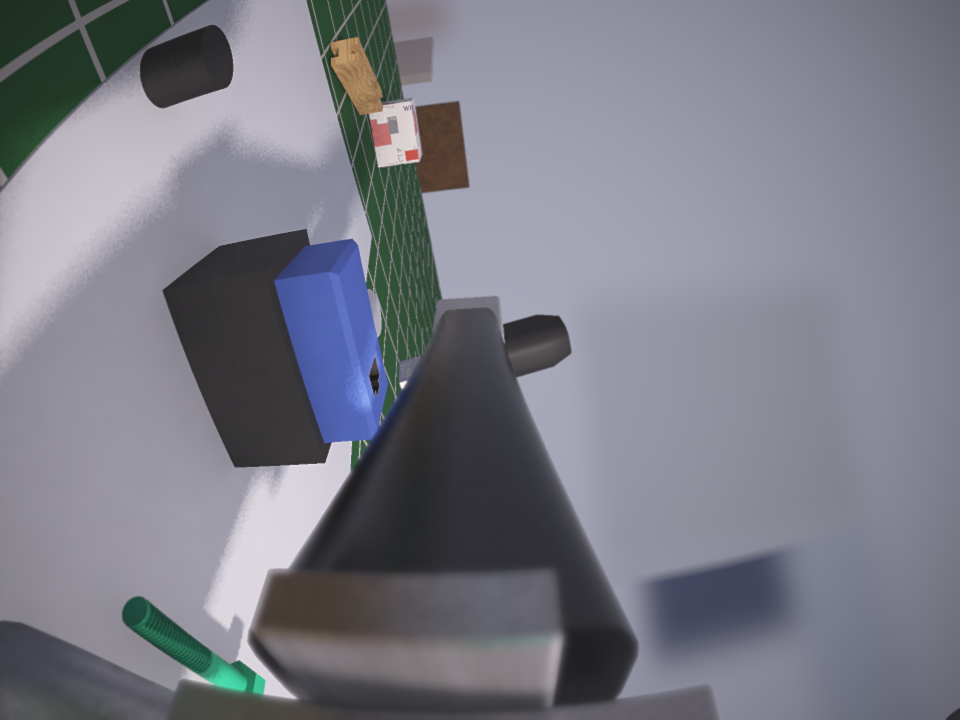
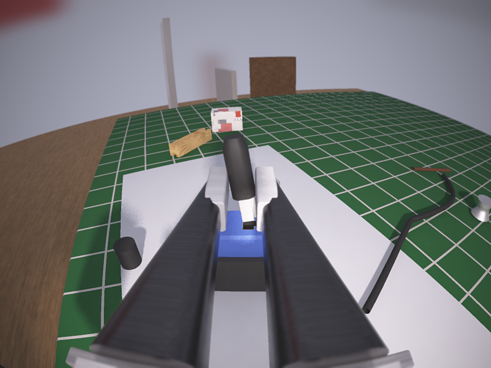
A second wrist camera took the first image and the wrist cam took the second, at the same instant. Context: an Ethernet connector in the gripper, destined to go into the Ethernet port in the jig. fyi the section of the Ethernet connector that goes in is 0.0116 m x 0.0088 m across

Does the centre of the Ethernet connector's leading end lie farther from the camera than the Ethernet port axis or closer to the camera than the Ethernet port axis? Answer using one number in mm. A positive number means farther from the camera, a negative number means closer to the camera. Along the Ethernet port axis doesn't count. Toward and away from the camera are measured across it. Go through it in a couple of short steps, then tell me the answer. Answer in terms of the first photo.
The first photo: tip at (402, 381), Ethernet port at (374, 375)
The second photo: tip at (248, 216), Ethernet port at (248, 223)
Let g be the gap along the axis, d the offset away from the first photo's camera, and s the offset downward in the first photo
s ≈ 2.7 mm
In the first photo it looks 8.0 mm out along the axis: 0.97 g + 0.23 d = 8.0
In the second photo it looks 0.2 mm across the axis (right is positive): 0.55 d + 0.83 s = 0.2
Solving: g = 9.1 mm, d = -3.7 mm
=> -3.7
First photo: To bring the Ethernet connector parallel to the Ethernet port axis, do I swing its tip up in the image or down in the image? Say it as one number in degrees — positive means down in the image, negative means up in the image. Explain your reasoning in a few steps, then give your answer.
Tip at (402, 381)
30 mm back along its center line: (500, 353)
If it were straight, that would be at (504, 370)
The difference has a component of 18.2 px up in the image
At about 3.44 px/mm, that's 18.2 / 3.44 = 5.3 mm
Its tail end leans asin(5.3 / 30) = 10° that way, so its tip points down in the image
=> -10
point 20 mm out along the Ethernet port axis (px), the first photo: (439, 368)
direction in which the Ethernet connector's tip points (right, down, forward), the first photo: [-0.96, 0.28, 0.00]
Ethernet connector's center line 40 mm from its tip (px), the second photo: (236, 153)
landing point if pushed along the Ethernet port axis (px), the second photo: (249, 228)
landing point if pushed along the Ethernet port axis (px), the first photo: (372, 384)
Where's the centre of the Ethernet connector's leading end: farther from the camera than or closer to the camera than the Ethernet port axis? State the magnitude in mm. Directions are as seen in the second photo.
closer, 4.6 mm
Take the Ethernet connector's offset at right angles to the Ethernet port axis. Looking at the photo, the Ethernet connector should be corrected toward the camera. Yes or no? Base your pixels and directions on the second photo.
No
